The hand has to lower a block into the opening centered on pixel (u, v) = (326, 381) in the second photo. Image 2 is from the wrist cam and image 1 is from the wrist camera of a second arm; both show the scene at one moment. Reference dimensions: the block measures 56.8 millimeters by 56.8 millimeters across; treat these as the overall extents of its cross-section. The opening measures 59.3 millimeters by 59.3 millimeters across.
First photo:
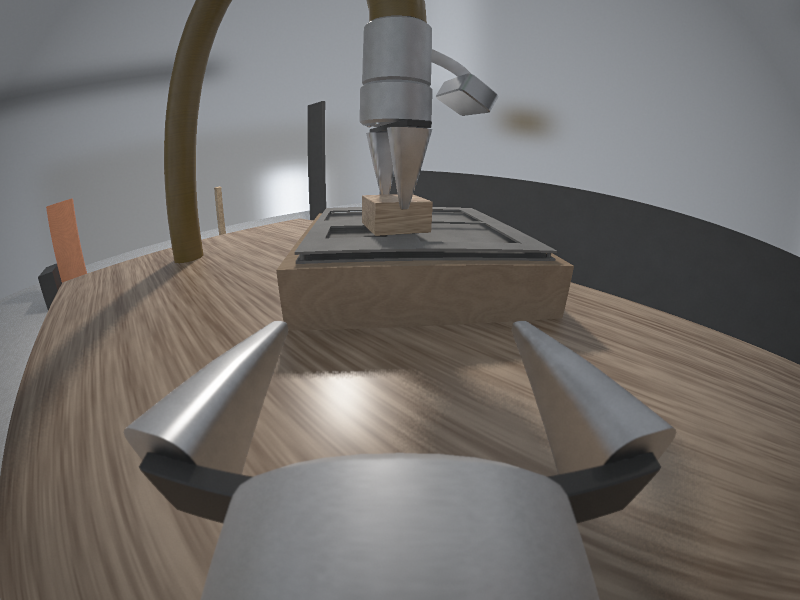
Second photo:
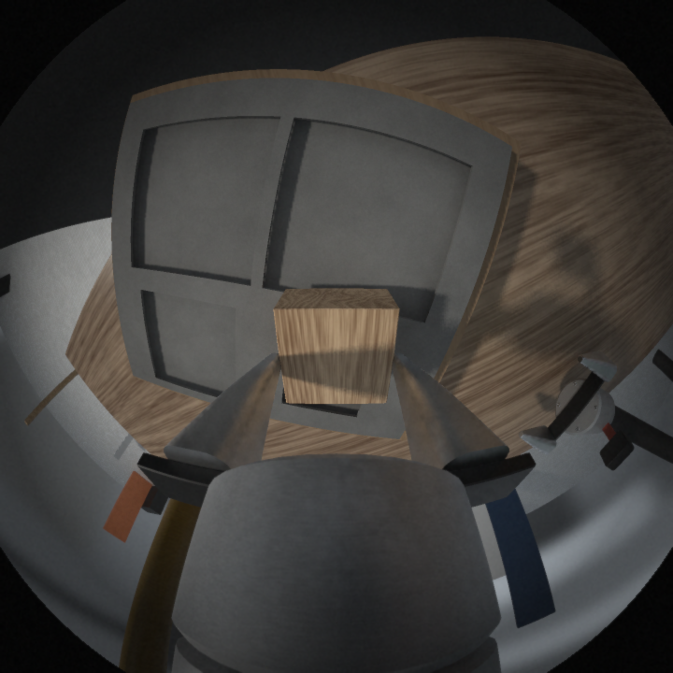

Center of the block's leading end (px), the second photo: (336, 333)
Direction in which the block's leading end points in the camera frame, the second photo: [0.00, -0.47, 0.88]

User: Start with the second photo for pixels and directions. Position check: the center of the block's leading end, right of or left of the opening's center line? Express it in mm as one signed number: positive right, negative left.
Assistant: +3.5

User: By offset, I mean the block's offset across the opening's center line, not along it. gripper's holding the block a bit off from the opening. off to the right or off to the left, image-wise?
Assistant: to the right
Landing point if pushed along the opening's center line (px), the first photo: (394, 229)
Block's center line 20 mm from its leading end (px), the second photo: (336, 350)
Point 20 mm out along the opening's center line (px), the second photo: (324, 401)
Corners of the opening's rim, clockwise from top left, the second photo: (289, 336), (380, 354), (356, 417), (281, 403)
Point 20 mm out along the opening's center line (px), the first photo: (356, 211)

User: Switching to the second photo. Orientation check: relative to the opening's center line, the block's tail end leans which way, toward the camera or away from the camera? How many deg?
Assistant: Away, 0.1°
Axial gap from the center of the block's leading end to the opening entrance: 2.4 mm
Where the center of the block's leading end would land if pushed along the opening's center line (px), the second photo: (336, 331)
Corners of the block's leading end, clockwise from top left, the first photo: (362, 223), (410, 220), (431, 232), (375, 236)

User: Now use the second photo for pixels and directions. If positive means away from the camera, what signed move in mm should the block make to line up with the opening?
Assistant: +39.3 mm

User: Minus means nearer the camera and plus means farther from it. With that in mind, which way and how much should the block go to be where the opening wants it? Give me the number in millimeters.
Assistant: +39.3 mm
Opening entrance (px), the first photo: (356, 230)

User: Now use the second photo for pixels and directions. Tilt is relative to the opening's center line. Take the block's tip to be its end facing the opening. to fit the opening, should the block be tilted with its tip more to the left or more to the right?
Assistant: right

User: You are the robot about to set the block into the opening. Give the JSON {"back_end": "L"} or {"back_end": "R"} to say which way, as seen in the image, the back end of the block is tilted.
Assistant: {"back_end": "R"}

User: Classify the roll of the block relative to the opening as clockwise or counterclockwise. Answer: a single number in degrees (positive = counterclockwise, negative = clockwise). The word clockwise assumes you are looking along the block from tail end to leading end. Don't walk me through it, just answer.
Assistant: +12.3

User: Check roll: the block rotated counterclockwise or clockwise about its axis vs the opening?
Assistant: Counterclockwise
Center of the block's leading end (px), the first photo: (394, 227)
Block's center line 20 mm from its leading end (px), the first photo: (395, 208)
